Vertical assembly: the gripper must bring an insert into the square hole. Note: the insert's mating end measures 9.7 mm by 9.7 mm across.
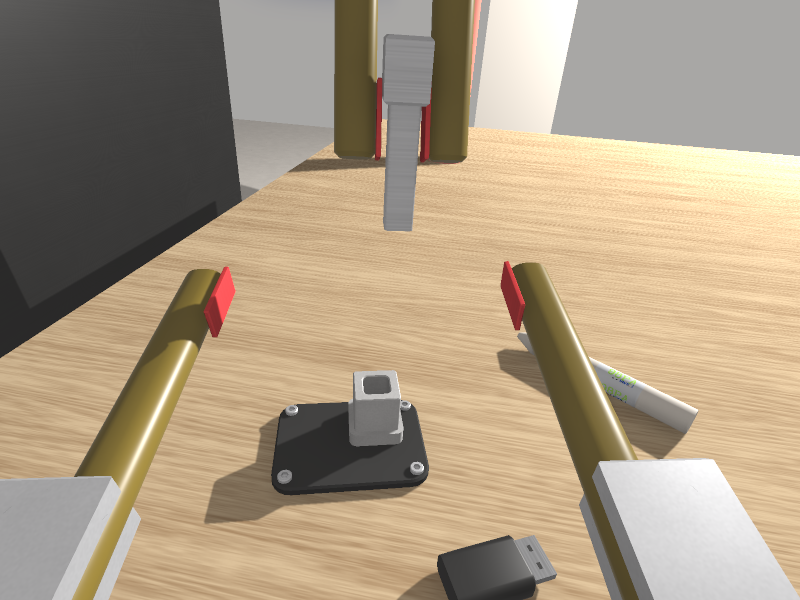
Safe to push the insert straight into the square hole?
No. Roll the insert 3 degrees anticlockwise, as seen from its tail end. Move the insert 5 mm to the left and 1 mm nearer to the camera. Then slide it straight in.
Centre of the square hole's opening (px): [376, 384]
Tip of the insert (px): [397, 225]
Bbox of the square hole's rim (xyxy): [362, 375, 390, 393]
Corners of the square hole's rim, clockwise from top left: [362, 376], [388, 375], [390, 392], [364, 393]
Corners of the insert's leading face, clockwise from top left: [382, 220], [409, 221], [412, 231], [384, 230]
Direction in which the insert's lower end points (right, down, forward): [-0.06, 0.87, 0.50]
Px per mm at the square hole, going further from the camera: 1.6
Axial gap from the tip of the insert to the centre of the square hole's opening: 70 mm
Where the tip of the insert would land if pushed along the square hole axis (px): [388, 383]
